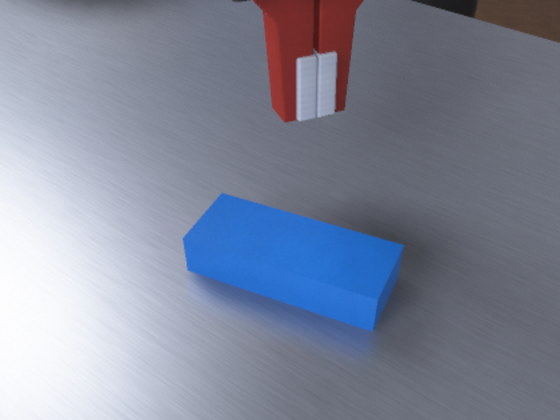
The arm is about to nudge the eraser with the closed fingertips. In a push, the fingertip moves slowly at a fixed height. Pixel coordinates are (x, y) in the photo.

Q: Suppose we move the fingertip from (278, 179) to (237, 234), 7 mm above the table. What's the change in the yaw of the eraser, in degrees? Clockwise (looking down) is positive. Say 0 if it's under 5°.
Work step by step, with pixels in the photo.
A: In the photo, it goes mostly down.
The center of mass is at (292, 258).
The push's line passes left of the center of mass.
Pushing down, left of the center of mass, turns it counterclockwise.
Answer: -29
